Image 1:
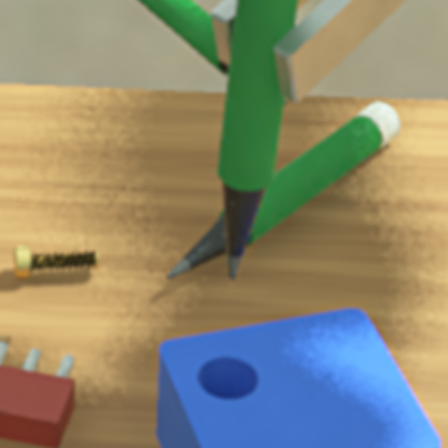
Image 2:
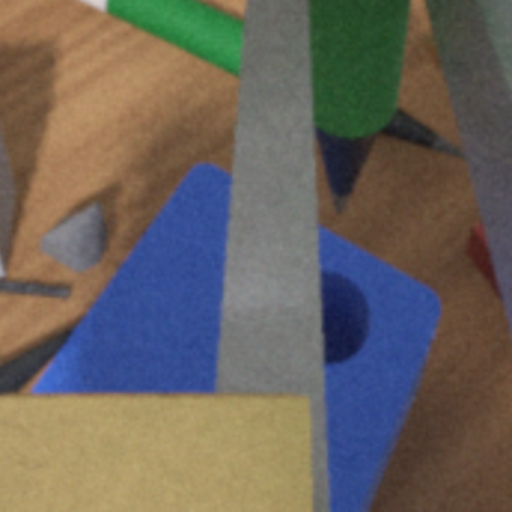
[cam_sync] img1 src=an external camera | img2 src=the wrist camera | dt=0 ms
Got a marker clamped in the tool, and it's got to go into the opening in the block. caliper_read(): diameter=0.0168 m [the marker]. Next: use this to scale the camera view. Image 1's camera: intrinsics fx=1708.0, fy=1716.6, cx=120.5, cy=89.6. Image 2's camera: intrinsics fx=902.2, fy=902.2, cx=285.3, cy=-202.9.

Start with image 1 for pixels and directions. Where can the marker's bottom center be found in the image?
[231, 278]
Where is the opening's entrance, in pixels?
[228, 378]
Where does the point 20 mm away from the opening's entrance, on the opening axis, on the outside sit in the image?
[231, 330]
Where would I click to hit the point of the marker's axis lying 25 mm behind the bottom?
[240, 213]
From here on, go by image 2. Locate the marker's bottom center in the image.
[339, 210]
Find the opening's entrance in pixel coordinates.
[326, 316]
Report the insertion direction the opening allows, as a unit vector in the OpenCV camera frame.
[-0.04, 0.80, 0.60]
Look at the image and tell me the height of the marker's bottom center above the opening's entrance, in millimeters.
41.8 mm
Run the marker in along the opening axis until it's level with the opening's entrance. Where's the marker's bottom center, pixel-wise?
[326, 308]
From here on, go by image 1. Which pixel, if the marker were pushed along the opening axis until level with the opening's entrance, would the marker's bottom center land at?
[224, 380]
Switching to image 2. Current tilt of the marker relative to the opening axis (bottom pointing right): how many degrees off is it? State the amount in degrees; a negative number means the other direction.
+2
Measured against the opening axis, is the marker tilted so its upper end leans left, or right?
Left
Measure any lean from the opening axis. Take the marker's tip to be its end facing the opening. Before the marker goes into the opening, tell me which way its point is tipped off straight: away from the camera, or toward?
Away
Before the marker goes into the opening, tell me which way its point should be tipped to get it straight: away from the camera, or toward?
Toward
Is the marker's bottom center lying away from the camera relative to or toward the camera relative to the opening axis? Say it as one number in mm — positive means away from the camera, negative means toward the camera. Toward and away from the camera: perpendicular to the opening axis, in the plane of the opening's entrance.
+1.5
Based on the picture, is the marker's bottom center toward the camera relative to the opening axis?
No
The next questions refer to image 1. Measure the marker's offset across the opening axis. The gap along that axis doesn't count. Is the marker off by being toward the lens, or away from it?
Toward the lens, 1.2 mm.
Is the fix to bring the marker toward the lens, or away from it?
Away from the lens, 1.2 mm.
